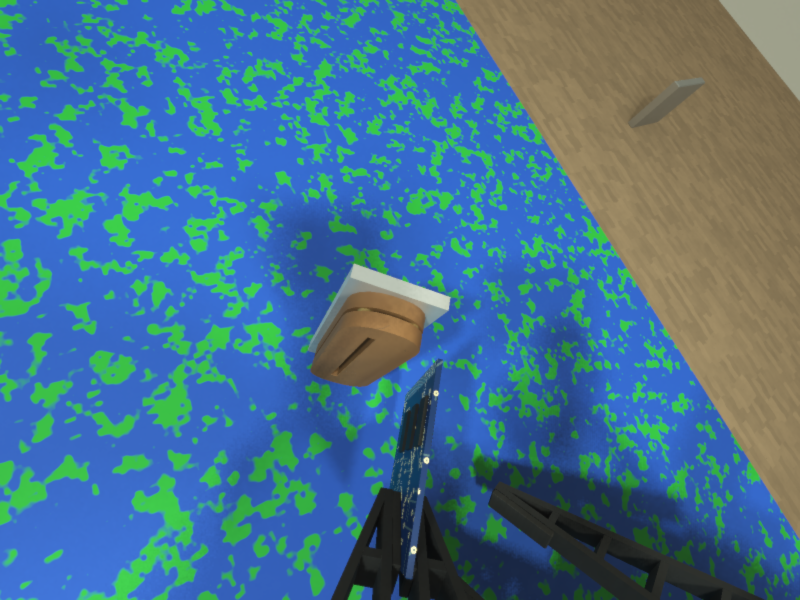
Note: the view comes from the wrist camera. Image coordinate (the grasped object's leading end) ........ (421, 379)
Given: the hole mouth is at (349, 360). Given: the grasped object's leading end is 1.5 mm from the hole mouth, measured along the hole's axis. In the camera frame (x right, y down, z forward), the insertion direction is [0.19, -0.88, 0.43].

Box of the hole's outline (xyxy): [331, 337, 375, 376]
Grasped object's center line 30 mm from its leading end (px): (406, 472)
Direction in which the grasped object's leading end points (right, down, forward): [0.18, -0.89, 0.42]
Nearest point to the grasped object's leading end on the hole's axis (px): (348, 364)
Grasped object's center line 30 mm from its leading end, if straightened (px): (405, 472)

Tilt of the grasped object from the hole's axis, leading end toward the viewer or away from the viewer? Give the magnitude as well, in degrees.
Toward, 1°

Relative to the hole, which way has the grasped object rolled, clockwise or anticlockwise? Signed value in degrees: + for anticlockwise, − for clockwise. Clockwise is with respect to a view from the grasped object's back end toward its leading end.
11

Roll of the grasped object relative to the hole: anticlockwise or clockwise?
Anticlockwise

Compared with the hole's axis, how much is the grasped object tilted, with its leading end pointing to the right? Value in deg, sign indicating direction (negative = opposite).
0
